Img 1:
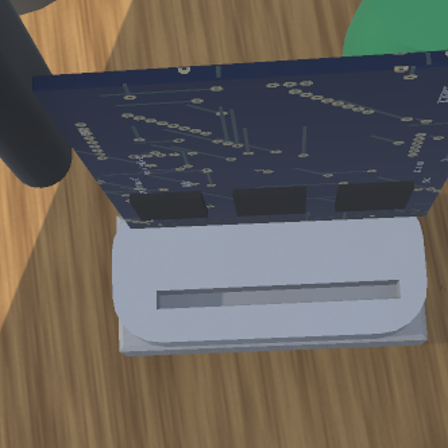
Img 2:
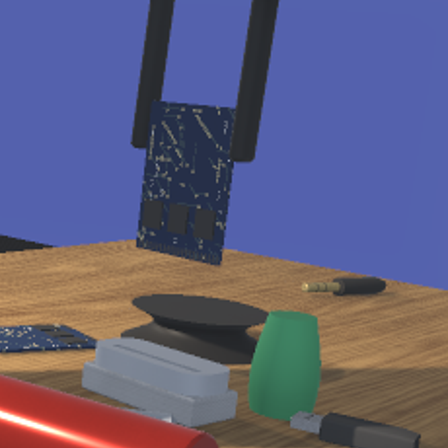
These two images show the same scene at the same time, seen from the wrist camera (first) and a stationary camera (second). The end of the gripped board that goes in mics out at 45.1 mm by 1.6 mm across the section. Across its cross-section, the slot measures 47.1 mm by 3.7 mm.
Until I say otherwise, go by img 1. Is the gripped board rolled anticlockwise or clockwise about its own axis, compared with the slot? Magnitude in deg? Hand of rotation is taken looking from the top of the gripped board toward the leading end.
1 degree clockwise
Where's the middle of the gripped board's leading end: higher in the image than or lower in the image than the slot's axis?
Higher
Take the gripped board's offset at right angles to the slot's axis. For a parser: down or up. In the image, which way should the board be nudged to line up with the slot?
down
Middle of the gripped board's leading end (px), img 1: (275, 217)
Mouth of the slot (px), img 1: (276, 294)
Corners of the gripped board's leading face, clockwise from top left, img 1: (132, 219), (422, 206), (423, 216), (133, 229)
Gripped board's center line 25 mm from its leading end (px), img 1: (272, 175)
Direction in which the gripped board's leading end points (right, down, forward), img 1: [0.13, 0.22, 0.97]
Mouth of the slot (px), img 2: (155, 357)
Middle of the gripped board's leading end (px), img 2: (176, 256)
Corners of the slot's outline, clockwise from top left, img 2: (112, 345), (117, 344), (202, 371), (196, 372)
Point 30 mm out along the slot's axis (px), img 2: (163, 289)
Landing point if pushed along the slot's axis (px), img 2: (165, 356)
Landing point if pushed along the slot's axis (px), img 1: (278, 267)
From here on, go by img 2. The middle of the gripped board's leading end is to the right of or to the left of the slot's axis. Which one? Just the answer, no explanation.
Right
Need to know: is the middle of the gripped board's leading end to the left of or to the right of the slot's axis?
Right
